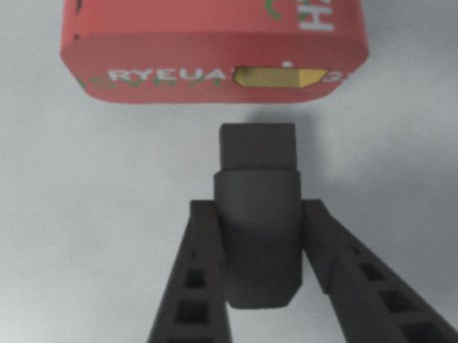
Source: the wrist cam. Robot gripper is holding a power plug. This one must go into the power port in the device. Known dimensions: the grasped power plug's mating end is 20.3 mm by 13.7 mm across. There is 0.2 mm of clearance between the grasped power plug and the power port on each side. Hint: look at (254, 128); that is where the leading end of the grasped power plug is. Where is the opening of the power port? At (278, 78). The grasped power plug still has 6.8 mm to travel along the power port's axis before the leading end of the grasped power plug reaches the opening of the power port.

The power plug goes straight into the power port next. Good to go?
Not yet. Move the power plug 6.7 mm right and 23.6 mm to the near side. Then guide it straight in.

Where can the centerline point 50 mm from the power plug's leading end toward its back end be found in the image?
(258, 305)

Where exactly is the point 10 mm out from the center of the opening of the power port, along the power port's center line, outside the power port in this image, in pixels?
(280, 119)

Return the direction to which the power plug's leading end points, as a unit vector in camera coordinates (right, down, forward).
[-0.01, -1.00, 0.10]

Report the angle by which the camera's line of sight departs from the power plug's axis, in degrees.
78°

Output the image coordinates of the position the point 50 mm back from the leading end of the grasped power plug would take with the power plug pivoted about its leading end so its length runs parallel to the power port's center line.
(256, 305)

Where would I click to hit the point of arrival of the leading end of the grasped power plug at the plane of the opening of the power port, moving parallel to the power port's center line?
(253, 104)

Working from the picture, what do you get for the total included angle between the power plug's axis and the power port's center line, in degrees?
1°
